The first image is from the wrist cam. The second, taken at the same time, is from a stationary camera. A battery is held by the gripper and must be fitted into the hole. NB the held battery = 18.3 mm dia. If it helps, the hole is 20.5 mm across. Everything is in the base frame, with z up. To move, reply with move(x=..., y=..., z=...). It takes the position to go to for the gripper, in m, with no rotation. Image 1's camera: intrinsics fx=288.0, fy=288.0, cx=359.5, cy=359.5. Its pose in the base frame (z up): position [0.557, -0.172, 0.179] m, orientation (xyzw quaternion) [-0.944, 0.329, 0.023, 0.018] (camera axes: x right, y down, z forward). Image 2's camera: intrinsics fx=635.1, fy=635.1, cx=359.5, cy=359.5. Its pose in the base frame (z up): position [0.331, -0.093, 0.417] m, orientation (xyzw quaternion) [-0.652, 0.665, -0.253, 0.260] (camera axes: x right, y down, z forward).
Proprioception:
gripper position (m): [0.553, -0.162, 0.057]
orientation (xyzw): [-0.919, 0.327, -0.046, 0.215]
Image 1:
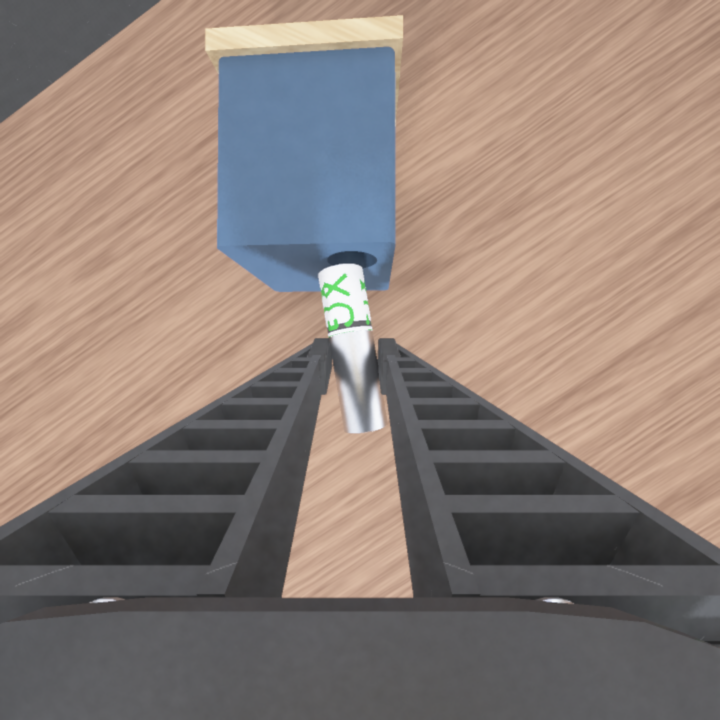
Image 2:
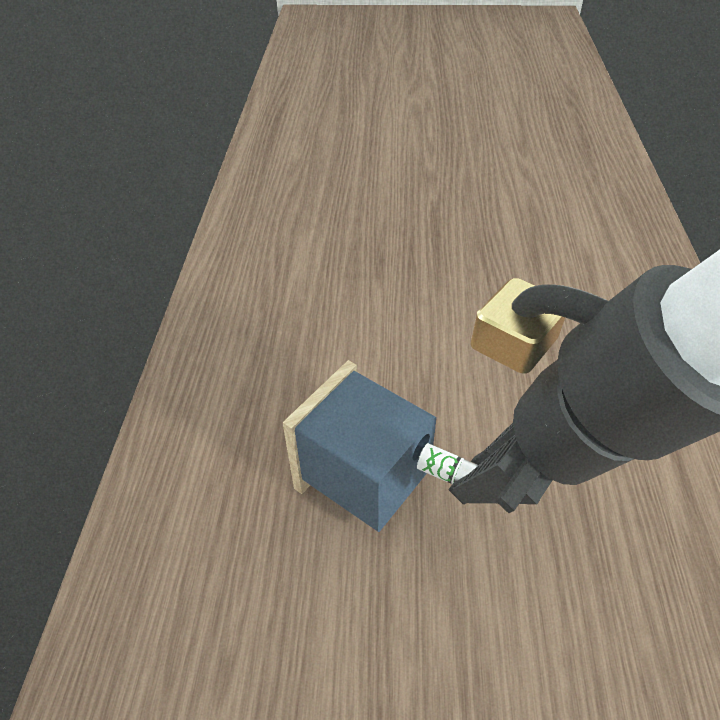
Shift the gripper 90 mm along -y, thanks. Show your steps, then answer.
Now at [0.553, -0.162, 0.057]
Move by [0.000, -0.090, 0.000]
x: 0.553 + 0.000 = 0.553
y: -0.162 - 0.090 = -0.252
z: 0.057 + 0.000 = 0.057
Answer: move(x=0.553, y=-0.252, z=0.057)
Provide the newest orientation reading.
[-0.919, 0.327, -0.046, 0.215]
